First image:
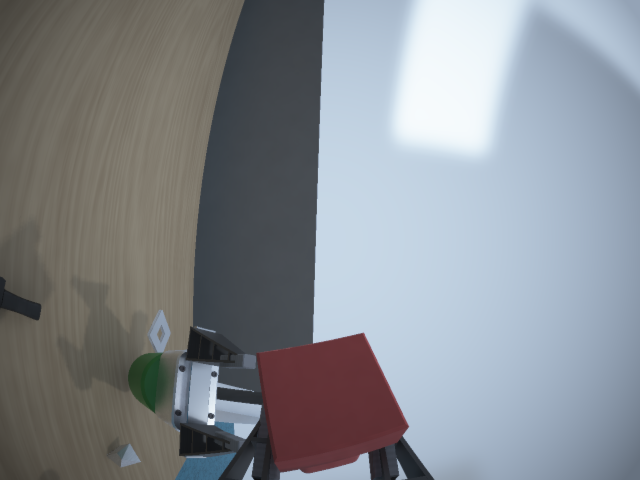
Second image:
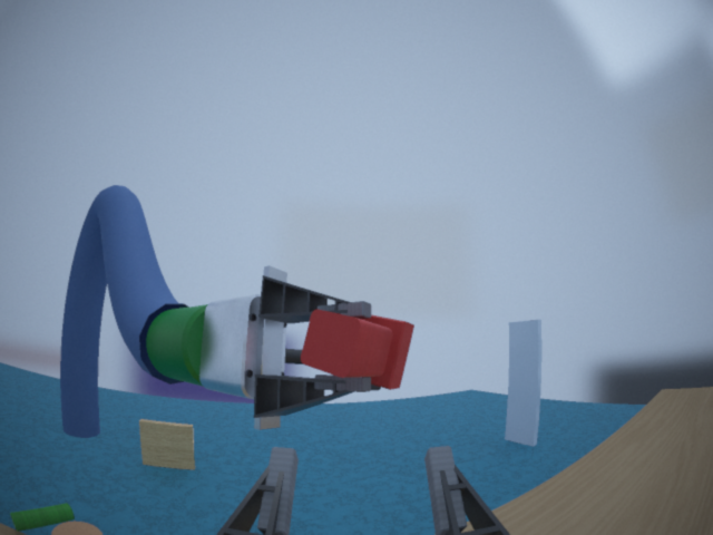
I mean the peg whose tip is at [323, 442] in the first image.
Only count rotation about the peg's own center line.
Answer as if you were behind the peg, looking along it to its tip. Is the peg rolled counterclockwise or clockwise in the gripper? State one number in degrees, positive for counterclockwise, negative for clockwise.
14.5
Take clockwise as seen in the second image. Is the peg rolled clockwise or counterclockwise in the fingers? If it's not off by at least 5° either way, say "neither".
Clockwise
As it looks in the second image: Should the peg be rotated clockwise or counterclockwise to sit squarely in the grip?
Counterclockwise
